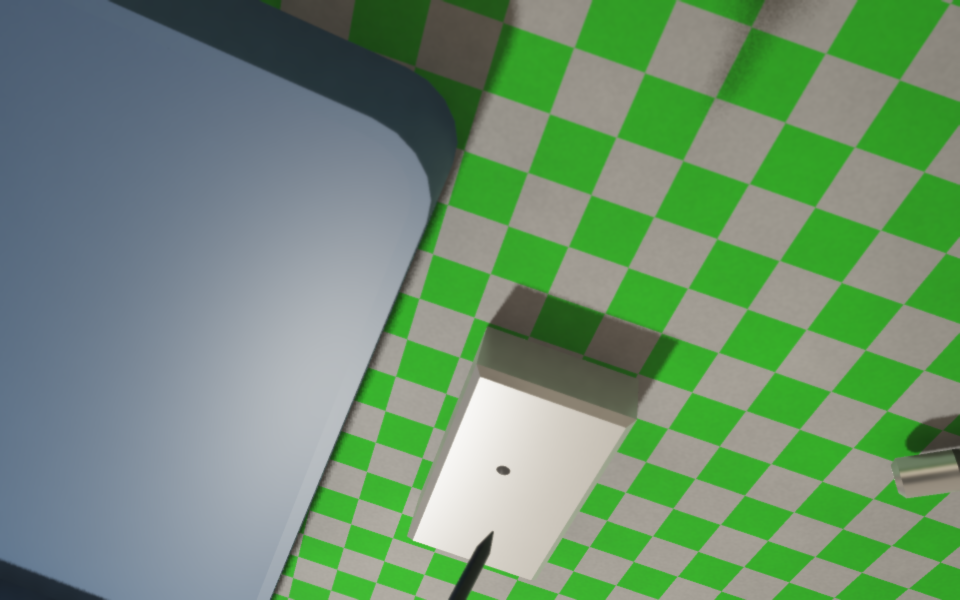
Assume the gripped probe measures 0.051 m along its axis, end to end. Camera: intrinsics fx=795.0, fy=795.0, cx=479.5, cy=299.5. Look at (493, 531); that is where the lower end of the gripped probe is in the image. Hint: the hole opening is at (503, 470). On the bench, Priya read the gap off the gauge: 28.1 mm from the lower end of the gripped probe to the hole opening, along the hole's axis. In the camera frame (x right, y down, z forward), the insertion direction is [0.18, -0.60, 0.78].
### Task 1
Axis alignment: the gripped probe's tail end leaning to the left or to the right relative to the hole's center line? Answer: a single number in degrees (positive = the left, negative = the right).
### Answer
14
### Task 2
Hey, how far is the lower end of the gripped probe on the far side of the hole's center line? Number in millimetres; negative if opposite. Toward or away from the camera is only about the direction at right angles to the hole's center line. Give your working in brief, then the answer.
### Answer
Tip at (493, 531), hole at (503, 470)
Gap along the axis ≈ 28.1 mm
Pushed straight in, it lands at (524, 380)
Its miss has a component of 92.6 px nearer to the camera
Scale that way ≈ 4.24 px/mm
Offset = 92.6 / 4.24 = 21.8 mm
Final answer: -21.8
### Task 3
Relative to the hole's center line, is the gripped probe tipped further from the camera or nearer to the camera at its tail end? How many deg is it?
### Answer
further, 5°
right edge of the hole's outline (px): (510, 472)
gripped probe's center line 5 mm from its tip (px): (475, 564)
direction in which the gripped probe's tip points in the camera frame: [0.43, -0.60, 0.67]
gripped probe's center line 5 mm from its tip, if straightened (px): (486, 565)
